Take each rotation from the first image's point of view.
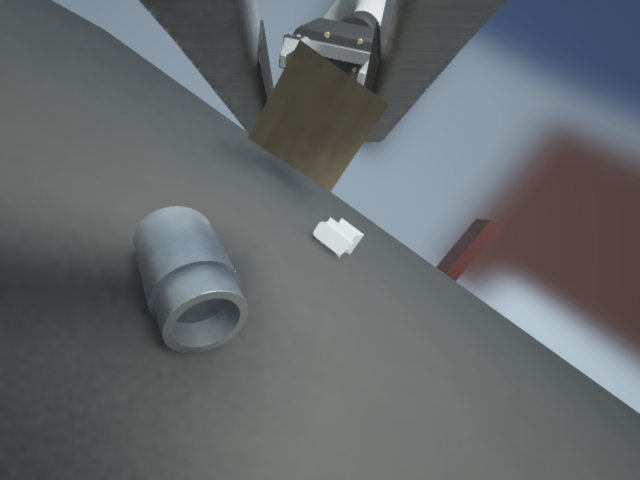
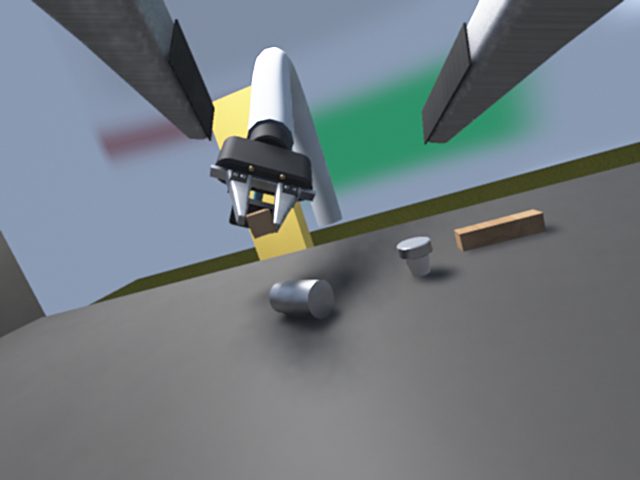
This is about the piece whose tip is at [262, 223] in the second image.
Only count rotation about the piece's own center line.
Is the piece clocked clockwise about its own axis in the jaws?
Yes

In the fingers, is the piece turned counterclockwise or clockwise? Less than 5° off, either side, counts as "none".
Clockwise
